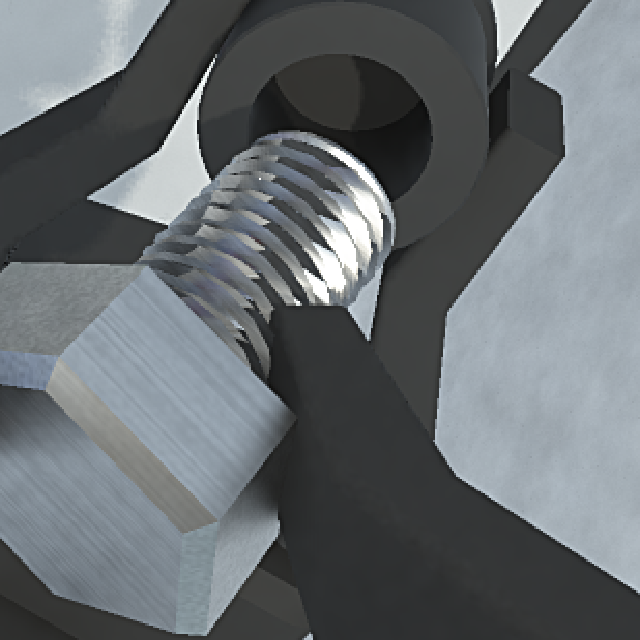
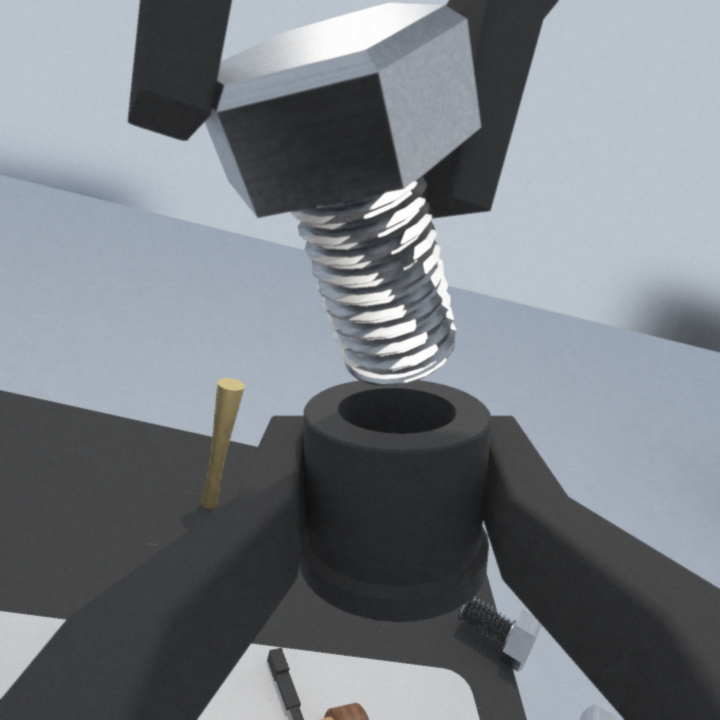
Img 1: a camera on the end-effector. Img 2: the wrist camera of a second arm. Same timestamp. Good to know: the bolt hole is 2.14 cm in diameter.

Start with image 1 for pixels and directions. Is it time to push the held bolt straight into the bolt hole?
No. Tilt the held bolt's rear end 21° right and 13° toward the camera, pivoting on its leading end. Move the held bolt 0.9 mm right and 2.5 mm toward the camera. Then slide it straight in.
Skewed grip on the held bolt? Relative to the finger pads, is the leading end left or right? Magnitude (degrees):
right, 37°
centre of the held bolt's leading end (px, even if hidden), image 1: [316, 201]
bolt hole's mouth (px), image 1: [337, 137]
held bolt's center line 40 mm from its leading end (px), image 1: [107, 437]
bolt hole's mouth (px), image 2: [396, 408]
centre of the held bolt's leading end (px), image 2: [399, 350]
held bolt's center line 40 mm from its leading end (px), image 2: [335, 112]
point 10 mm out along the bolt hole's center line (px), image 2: [398, 355]
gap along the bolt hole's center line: 11.8 mm
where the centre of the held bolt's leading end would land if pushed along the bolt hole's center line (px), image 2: [397, 414]
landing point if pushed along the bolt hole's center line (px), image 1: [325, 153]
